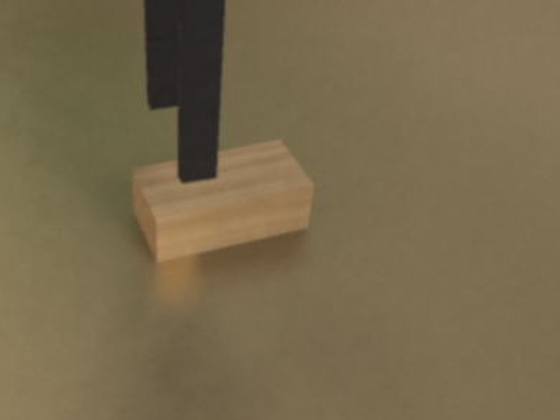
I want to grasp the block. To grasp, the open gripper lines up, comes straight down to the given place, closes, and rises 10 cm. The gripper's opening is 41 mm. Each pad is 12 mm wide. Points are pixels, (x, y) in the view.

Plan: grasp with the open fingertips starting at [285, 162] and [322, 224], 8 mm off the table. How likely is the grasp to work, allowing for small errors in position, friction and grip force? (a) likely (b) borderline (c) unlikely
b
